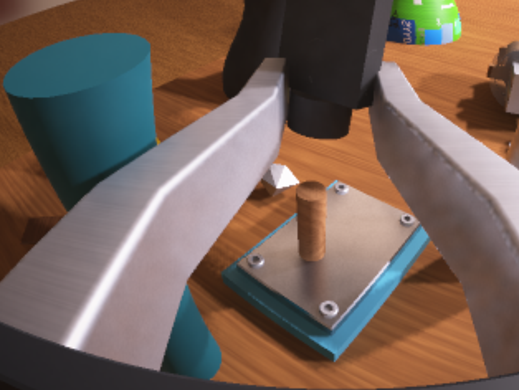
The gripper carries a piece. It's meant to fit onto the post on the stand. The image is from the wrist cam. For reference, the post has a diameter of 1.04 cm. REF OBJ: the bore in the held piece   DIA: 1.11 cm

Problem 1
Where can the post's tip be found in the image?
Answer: [311, 190]
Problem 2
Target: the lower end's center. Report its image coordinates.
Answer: [317, 128]
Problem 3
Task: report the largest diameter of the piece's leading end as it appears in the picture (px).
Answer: 63 px
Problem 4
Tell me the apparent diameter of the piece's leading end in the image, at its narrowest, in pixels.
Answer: 21 px
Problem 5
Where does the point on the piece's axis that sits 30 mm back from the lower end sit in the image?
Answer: [333, 22]
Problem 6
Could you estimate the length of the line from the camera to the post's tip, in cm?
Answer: 13.8 cm
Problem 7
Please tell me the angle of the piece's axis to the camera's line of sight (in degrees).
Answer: 71 degrees
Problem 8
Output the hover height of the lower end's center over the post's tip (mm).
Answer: 29.9 mm
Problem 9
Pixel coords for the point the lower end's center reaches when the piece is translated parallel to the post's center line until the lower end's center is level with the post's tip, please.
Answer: [316, 206]
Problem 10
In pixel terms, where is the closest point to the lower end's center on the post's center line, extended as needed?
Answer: [311, 114]
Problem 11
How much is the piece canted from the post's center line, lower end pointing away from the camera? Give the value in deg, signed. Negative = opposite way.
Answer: -13
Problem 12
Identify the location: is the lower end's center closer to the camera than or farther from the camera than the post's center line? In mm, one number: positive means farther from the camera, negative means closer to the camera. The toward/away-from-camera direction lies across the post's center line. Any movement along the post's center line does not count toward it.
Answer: -7.8
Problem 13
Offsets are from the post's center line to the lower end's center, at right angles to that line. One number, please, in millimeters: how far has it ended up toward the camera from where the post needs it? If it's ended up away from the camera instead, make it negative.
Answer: +7.8 mm
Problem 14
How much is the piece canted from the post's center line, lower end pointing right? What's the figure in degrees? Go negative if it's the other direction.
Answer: -7
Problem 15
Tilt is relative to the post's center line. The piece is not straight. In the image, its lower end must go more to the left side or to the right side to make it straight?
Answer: right
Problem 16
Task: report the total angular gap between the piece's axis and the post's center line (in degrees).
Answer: 15 degrees
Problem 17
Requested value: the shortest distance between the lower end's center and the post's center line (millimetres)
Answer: 8.0 mm
